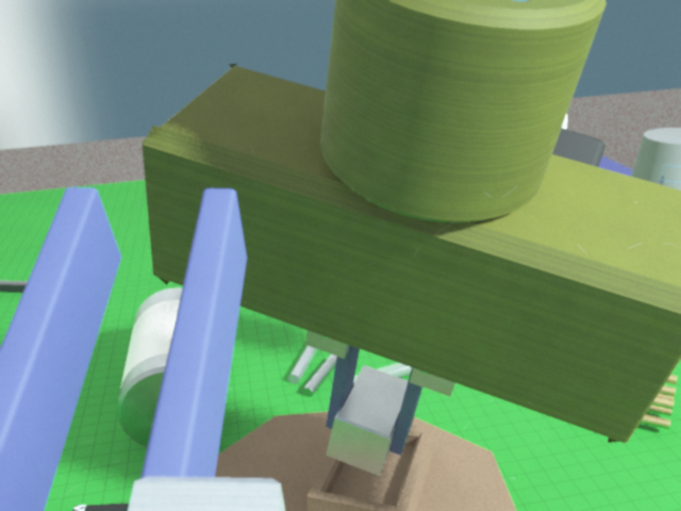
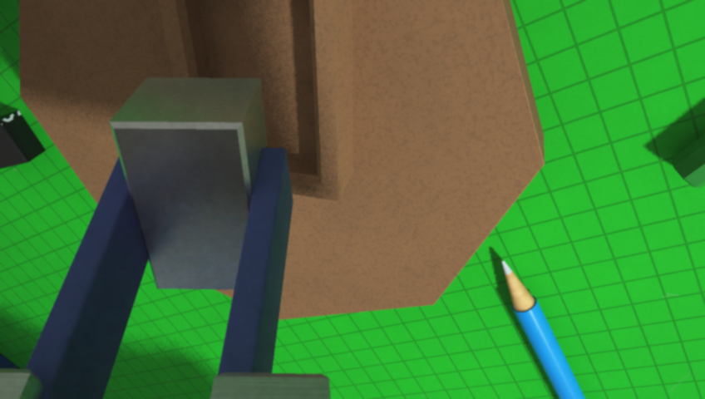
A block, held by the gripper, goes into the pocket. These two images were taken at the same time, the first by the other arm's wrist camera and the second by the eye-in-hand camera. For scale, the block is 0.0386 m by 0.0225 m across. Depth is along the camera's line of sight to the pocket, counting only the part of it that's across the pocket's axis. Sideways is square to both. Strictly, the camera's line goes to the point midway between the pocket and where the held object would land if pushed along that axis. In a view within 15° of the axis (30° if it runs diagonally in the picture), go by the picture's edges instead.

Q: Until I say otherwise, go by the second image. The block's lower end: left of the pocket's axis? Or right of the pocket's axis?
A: Right
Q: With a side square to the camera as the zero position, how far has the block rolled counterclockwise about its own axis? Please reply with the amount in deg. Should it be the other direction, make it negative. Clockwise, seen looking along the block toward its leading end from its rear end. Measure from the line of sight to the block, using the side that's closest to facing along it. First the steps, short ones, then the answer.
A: Across its leading end, its midline runs from (171, 160) to (266, 160)
Square to the camera, that would run from (172, 140) to (263, 179)
So it's rolled about 27° counterclockwise
Answer: 27
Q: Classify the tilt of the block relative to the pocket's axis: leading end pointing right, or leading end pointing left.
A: Left
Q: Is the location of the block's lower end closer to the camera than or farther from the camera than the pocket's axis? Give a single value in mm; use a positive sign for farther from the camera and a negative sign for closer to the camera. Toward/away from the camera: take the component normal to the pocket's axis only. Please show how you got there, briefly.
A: The second image: leading end at (218, 160), pocket at (252, 88)
The first image: leading end at (366, 436), pocket at (374, 460)
Let g be the gap along the axis, d the offset away from the second image's camera, and s the offset to the right in the second image
s ≈ 5.8 mm
In the second image it looks 16.0 mm out along the axis: 0.57 g + 0.82 d - 0.03 s = 16.0
In the first image it looks 9.4 mm out along the axis: 0.77 g - 0.31 d - 0.56 s = 9.4
Solving: g = 19.0 mm, d = 6.5 mm
Answer: 6.5
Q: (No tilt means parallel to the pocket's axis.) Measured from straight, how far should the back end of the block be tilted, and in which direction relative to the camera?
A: 10°, away from the camera
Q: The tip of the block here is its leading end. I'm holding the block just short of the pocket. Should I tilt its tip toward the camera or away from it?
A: Toward the camera.
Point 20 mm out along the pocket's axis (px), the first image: (372, 422)
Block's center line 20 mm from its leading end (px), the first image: (376, 399)
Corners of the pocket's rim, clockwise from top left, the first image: (357, 423), (418, 433), (393, 503), (324, 489)
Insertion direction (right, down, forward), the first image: [0.05, 0.92, 0.40]
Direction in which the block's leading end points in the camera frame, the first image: [-0.19, 0.87, 0.46]
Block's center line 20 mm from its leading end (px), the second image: (194, 215)
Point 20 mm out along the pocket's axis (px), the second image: (212, 126)
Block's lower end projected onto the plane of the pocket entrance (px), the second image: (254, 121)
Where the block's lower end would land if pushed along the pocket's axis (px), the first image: (367, 473)
